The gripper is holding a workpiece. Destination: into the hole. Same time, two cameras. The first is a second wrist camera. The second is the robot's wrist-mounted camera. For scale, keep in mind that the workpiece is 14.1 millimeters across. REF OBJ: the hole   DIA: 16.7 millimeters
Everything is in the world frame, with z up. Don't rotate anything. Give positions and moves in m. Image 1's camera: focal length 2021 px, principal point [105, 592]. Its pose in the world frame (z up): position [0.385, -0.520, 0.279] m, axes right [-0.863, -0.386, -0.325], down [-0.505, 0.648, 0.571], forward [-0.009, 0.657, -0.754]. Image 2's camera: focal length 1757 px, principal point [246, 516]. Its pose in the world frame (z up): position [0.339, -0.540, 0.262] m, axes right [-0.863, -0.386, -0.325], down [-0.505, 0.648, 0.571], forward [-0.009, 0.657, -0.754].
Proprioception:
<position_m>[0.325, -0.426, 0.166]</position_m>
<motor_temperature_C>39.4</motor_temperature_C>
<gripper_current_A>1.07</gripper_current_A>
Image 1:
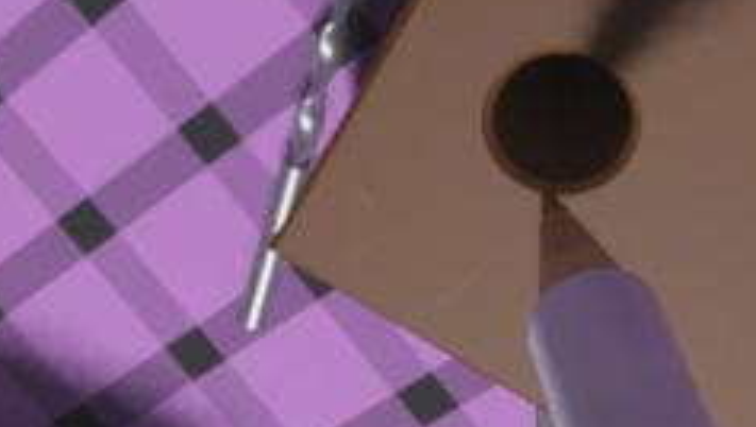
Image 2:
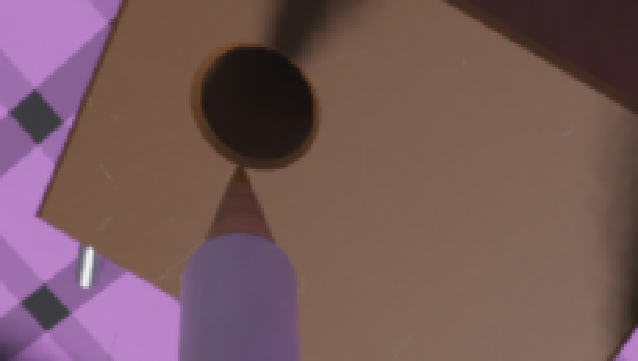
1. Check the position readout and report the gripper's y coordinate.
-0.426
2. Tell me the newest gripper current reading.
1.07 A
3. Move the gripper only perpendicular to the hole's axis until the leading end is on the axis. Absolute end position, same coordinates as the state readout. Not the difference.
[0.328, -0.431, 0.166]
